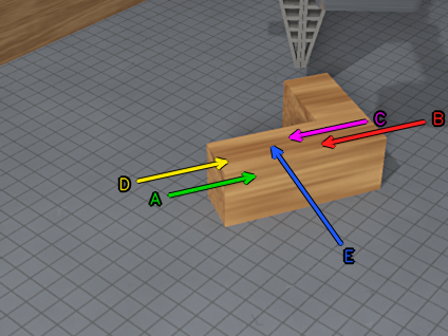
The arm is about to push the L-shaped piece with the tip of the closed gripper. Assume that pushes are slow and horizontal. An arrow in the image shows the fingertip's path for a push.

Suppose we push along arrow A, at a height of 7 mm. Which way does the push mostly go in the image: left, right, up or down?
right

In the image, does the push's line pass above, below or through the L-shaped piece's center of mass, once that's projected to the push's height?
Through it

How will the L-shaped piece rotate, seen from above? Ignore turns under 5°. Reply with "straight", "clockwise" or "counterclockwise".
straight
